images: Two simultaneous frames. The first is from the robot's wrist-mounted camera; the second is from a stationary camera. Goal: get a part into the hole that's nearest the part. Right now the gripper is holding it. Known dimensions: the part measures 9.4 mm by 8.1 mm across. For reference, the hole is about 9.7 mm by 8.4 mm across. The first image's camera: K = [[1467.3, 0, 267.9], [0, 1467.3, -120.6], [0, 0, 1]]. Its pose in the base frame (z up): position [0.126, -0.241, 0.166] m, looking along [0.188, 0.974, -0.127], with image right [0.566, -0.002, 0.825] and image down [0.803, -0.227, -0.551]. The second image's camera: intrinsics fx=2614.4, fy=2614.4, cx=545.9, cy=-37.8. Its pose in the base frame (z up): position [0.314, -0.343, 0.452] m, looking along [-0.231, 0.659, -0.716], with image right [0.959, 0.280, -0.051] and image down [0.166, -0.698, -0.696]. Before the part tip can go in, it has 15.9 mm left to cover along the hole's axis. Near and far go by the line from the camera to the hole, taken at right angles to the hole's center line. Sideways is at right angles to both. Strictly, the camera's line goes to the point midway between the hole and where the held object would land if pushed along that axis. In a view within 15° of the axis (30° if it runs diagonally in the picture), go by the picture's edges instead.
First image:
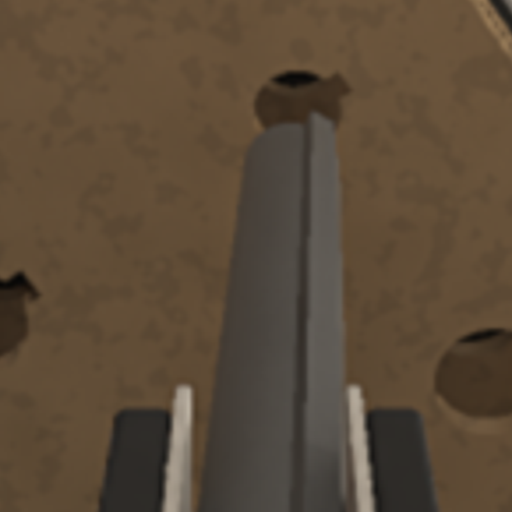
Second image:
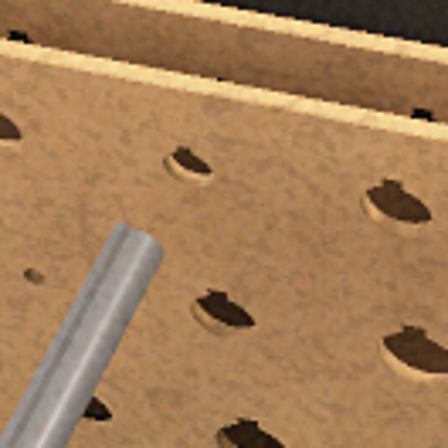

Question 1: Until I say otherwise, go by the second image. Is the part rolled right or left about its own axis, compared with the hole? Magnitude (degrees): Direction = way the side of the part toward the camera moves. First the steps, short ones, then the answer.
Across its tip, its midline runs from [123, 225] to [156, 264]
Matched to the hole, that would run from [134, 226] to [145, 263]
So it's rolled about 26° left
Answer: Left, 26°
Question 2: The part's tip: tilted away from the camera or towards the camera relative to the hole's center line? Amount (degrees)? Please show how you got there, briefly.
Tip at [140, 245]
30 mm back along its center line: [55, 405]
If it were straight, that would be at [60, 403]
The difference has a component of 3.5 px away from the camera
At about 3.33 px/mm, that's 3.5 / 3.33 = 1.1 mm
Its rear end leans asin(1.1 / 30) = 2° that way, so its tip points towards the camera
Answer: Towards, 2°
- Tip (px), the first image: [291, 168]
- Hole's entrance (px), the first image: [296, 112]
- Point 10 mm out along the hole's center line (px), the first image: [299, 155]
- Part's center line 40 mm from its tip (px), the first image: [275, 451]
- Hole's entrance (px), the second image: [188, 169]
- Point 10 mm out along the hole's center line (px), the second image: [164, 218]
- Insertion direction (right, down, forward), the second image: [0.28, -0.70, 0.66]
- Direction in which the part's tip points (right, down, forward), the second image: [0.31, -0.71, 0.63]
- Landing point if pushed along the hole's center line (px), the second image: [179, 167]
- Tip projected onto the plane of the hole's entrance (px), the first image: [288, 98]
